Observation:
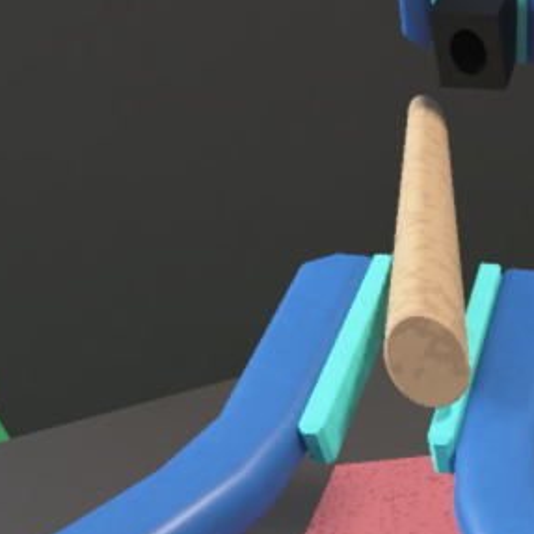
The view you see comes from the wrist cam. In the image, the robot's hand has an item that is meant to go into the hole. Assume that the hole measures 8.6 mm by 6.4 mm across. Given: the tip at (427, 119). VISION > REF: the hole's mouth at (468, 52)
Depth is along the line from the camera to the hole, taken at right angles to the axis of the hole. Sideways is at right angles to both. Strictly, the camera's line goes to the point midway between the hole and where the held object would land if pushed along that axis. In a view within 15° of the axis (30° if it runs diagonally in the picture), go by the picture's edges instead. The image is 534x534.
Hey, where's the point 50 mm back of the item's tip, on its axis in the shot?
(427, 219)
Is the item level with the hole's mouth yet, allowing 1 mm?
no
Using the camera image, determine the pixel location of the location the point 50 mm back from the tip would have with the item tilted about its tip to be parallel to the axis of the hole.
(315, 360)
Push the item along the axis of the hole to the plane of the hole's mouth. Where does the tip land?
(456, 56)
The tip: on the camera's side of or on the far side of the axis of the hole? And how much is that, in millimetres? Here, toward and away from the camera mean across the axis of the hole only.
far side, 2 mm
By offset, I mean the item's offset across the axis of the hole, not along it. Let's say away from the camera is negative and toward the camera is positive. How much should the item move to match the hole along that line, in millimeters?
+2 mm
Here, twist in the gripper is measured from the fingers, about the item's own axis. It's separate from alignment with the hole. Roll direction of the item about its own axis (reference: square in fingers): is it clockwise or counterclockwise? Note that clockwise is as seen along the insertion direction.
counterclockwise
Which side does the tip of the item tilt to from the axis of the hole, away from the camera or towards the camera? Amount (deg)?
away, 26°
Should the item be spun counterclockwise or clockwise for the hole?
Clockwise
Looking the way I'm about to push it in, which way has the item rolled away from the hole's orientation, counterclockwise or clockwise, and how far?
Counterclockwise, 14°.
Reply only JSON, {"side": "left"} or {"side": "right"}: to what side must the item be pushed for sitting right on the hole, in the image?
{"side": "right"}
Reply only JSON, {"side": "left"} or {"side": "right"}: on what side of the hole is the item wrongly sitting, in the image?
{"side": "left"}
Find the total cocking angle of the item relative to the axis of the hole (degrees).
26°
